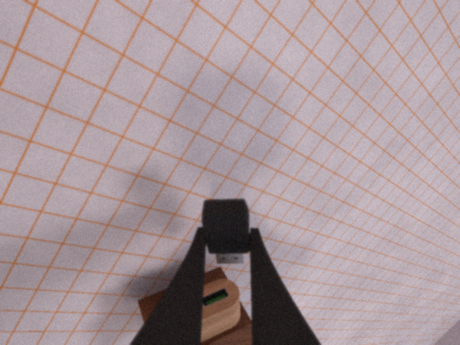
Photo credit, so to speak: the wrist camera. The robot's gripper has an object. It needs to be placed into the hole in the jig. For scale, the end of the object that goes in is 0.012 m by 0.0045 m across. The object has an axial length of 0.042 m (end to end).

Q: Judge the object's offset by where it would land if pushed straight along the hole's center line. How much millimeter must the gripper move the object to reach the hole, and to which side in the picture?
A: 8.4 mm to the left

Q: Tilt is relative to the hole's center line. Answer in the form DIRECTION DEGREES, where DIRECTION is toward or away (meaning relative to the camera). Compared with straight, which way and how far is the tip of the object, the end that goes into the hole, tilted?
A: away 13.8

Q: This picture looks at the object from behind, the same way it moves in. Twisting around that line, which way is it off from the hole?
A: Clockwise.

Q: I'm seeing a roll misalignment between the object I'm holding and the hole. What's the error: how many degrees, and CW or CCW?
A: 26.6° CW

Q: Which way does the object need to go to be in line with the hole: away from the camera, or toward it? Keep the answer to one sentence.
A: It needs to go toward the camera.

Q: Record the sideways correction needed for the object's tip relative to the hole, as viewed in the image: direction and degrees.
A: Left, 2.2°

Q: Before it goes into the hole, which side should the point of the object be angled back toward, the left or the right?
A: It should be angled back toward the left.

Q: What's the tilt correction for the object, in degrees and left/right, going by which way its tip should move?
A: 2.2° left
